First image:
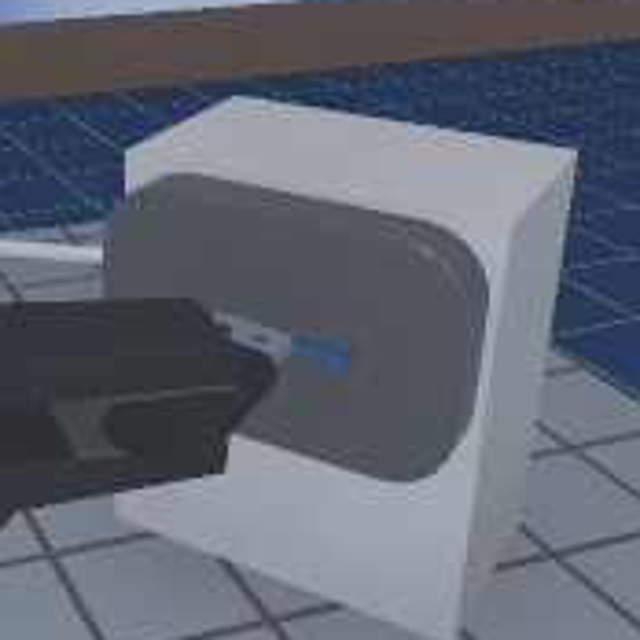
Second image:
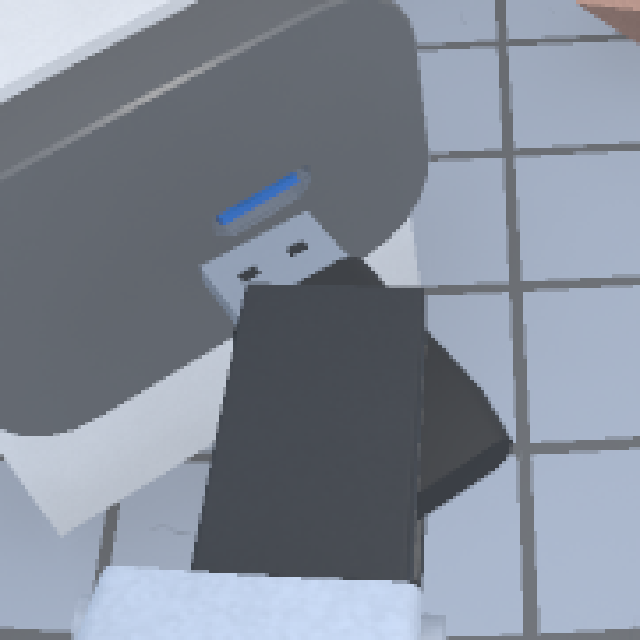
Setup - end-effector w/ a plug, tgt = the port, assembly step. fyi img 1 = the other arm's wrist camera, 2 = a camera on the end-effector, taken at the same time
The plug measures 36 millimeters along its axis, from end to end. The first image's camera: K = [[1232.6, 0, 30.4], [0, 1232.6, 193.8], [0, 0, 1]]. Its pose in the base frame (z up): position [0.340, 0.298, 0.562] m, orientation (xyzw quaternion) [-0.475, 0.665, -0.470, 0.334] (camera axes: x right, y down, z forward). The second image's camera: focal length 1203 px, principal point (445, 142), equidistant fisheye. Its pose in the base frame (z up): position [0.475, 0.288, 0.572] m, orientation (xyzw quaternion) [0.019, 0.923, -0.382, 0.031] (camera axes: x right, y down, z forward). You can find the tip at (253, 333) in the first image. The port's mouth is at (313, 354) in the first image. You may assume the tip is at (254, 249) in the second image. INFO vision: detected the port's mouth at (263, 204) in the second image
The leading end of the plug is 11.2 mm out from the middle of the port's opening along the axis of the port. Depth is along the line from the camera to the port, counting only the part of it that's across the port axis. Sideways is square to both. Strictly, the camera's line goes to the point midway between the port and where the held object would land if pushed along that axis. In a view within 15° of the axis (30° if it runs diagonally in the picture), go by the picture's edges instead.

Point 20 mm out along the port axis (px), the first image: (265, 401)
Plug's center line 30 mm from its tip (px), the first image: (166, 420)
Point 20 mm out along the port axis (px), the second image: (354, 303)
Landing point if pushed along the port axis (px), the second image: (206, 193)
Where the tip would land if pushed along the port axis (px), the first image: (280, 310)

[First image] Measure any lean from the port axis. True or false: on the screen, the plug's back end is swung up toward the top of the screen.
False

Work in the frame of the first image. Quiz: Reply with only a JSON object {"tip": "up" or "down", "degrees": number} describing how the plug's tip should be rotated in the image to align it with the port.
{"tip": "down", "degrees": 2}

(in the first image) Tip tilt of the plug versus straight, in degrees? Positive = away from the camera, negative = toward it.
-3°

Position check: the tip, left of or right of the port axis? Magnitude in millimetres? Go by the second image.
Left, 4.3 mm
